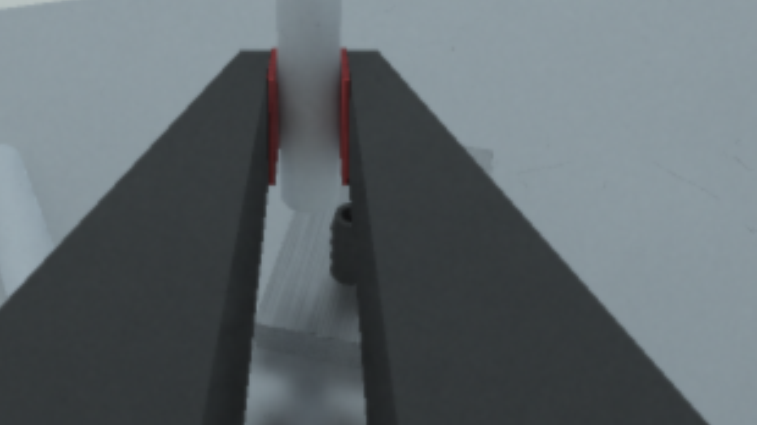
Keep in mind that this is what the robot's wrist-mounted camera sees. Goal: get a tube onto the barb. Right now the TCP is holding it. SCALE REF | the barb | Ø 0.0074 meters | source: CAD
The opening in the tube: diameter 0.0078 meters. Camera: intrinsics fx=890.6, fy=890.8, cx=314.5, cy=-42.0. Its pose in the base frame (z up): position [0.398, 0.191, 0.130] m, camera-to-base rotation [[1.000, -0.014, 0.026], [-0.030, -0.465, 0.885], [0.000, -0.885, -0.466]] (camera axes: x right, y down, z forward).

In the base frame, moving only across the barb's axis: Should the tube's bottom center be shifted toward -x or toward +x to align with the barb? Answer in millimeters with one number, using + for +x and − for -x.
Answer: +7.2
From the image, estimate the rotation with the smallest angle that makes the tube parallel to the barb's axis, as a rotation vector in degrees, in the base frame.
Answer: [0, 0, 0]
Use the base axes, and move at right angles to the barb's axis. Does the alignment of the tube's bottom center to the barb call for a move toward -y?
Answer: Yes
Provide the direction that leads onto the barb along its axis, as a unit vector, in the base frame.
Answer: [0.00, 0.00, -1.00]
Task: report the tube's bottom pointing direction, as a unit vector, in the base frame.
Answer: [0.00, 0.00, -1.00]
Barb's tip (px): x=351, y=214
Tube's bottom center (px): x=309, y=193
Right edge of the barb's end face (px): x=368, y=214
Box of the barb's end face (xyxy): [334, 202, 368, 226]
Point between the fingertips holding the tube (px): x=309, y=96
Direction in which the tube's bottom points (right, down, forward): [0.00, 0.88, 0.47]
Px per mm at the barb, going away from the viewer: 4.2
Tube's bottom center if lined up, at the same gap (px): x=351, y=198
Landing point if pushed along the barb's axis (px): x=309, y=210
